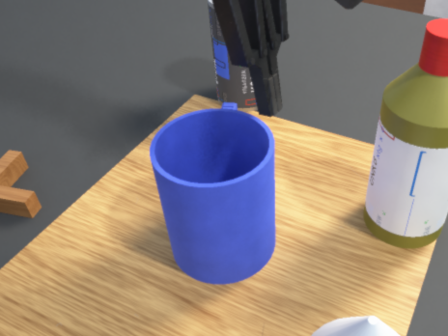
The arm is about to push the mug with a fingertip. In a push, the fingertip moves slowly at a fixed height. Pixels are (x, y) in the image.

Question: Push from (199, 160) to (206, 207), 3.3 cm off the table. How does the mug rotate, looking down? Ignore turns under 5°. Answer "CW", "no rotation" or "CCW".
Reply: CCW
